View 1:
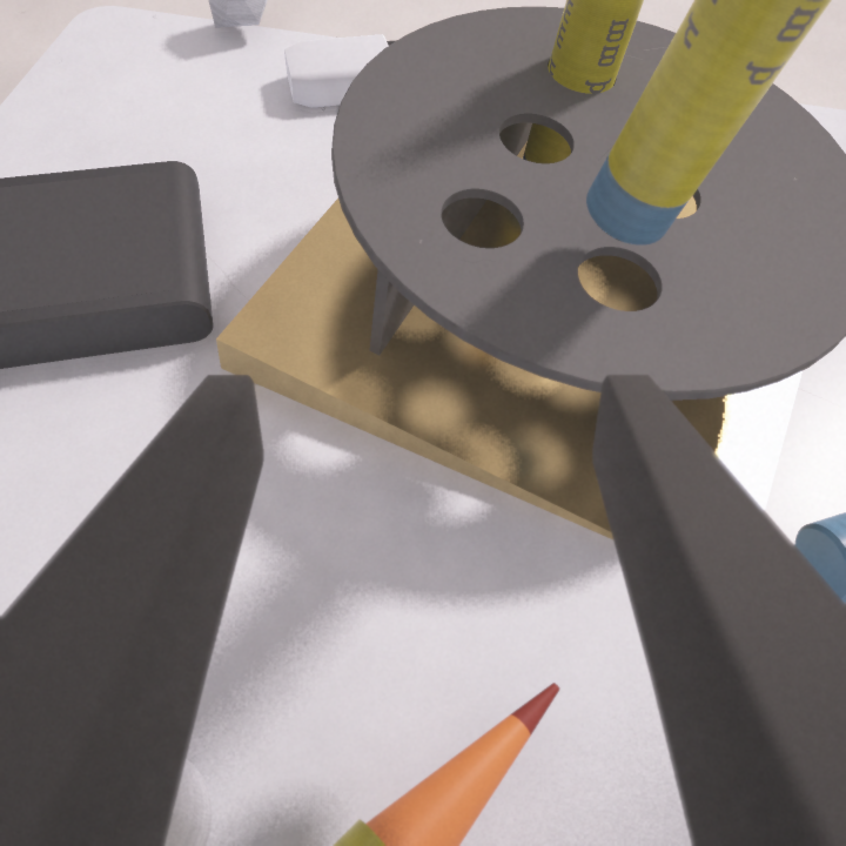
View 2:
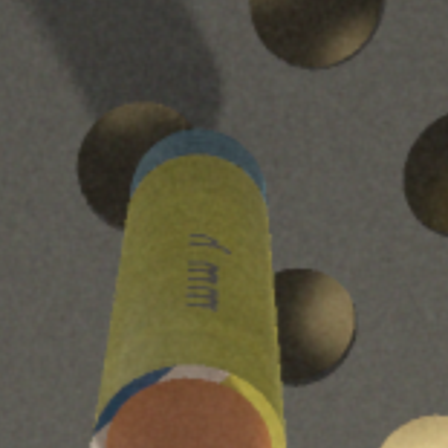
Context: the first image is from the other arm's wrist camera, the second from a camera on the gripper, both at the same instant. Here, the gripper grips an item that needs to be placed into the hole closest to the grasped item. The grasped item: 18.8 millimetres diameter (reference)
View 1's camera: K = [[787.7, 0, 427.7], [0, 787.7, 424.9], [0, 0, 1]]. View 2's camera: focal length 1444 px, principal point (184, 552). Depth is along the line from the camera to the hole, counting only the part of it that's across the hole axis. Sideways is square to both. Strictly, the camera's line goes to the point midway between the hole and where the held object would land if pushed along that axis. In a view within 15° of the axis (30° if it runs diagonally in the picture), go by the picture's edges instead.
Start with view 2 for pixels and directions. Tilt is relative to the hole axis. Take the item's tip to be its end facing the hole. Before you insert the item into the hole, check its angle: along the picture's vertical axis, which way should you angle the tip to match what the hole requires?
Down
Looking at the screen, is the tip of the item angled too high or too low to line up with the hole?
Too high
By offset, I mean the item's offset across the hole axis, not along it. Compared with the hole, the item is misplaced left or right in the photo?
Right
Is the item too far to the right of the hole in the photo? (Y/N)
Y
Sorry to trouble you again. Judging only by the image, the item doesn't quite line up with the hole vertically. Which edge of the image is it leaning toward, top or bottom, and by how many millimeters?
Bottom, 0.6 mm
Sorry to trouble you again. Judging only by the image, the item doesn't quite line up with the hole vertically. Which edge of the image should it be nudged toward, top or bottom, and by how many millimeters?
Top, 0.6 mm
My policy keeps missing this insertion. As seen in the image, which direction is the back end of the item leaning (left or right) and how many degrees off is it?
Left, 5 degrees
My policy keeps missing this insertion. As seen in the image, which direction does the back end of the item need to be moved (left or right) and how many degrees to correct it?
Right, 5 degrees
